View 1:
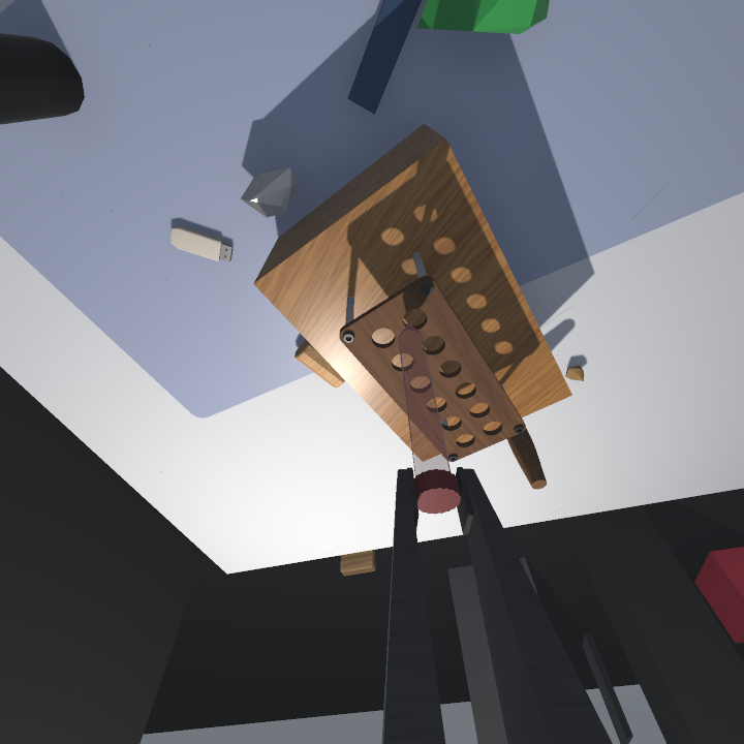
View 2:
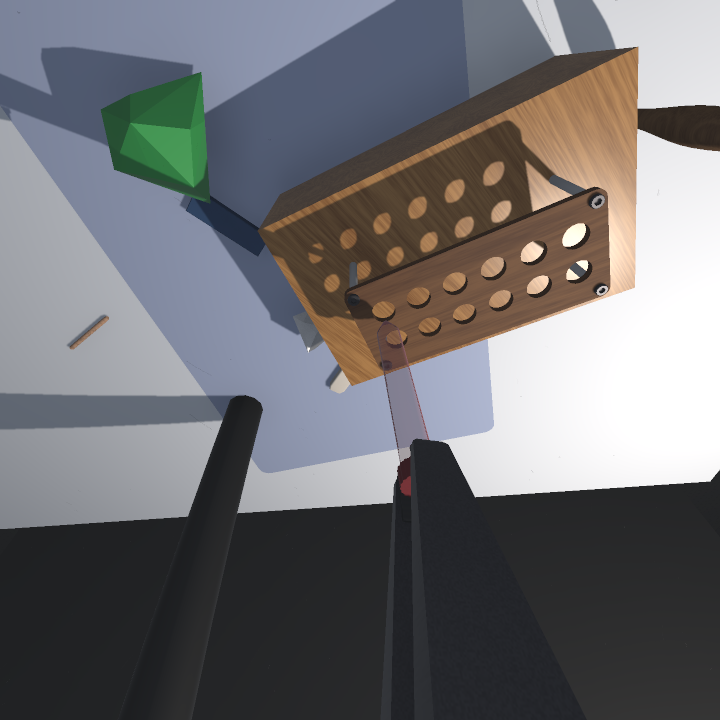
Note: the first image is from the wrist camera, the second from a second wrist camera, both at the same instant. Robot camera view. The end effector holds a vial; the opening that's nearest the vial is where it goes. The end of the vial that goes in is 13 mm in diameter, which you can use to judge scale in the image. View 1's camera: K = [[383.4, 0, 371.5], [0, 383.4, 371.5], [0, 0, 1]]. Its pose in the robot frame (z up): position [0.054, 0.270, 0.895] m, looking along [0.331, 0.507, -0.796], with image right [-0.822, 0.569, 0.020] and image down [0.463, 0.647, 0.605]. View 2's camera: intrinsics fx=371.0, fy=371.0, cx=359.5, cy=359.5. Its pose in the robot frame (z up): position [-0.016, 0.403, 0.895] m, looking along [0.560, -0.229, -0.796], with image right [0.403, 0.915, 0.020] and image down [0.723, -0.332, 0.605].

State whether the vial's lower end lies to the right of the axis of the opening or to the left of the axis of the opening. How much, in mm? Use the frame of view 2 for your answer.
0 mm

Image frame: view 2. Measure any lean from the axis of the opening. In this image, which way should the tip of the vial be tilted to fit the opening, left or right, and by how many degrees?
Right, 3 degrees

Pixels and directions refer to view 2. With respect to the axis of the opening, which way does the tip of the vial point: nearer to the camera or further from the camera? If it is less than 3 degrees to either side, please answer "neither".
neither

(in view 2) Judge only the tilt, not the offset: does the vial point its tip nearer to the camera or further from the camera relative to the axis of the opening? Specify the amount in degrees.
Nearer, 1 degree

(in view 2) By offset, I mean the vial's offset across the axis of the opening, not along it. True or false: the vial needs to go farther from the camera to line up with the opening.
False

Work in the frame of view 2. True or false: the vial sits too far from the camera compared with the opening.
True

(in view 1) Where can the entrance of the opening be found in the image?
(415, 319)

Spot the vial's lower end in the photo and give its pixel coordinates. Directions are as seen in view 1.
(408, 327)

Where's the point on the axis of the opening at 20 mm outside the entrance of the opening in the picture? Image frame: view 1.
(419, 338)

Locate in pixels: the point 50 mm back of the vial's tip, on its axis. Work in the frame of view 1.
(418, 386)

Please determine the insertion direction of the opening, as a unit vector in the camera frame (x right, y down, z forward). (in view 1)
[-0.02, -0.61, 0.80]

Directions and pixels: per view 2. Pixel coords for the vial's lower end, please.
(385, 322)

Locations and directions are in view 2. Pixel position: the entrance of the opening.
(383, 311)

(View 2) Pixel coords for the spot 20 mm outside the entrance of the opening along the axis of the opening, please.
(386, 330)

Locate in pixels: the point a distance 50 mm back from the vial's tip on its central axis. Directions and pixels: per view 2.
(398, 378)

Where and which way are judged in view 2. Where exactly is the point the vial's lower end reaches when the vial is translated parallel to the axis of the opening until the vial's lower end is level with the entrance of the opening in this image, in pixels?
(385, 318)

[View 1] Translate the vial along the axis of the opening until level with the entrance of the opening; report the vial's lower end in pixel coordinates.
(407, 322)

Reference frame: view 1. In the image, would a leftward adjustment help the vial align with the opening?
No

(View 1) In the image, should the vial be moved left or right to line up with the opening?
Right

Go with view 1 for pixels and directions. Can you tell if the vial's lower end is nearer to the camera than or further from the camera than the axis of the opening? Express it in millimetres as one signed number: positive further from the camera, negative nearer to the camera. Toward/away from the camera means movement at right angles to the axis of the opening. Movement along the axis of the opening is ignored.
1

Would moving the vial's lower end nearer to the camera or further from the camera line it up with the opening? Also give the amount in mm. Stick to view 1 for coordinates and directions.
Nearer, 1 mm
